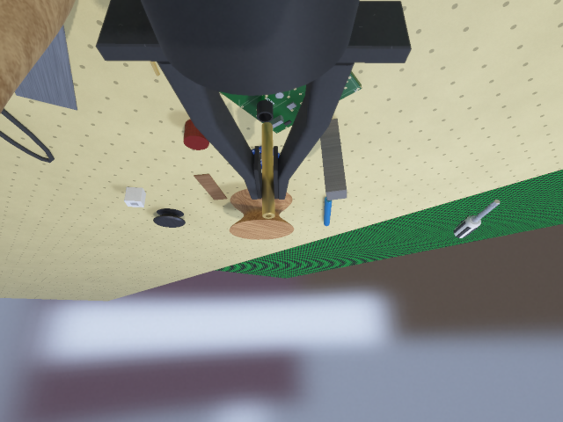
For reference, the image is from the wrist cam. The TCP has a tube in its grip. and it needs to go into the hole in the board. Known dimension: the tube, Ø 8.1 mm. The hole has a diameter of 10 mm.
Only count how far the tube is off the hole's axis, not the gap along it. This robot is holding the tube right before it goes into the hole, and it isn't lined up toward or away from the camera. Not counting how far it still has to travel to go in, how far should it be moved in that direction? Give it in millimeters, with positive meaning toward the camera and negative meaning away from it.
-3.8 mm

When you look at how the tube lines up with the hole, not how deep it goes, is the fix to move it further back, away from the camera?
Yes

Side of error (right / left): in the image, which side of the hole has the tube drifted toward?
Right

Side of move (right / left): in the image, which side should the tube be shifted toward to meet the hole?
Left

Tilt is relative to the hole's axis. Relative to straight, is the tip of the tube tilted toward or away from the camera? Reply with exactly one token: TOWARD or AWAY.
AWAY

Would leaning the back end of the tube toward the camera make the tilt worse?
Yes

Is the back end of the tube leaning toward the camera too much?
Yes
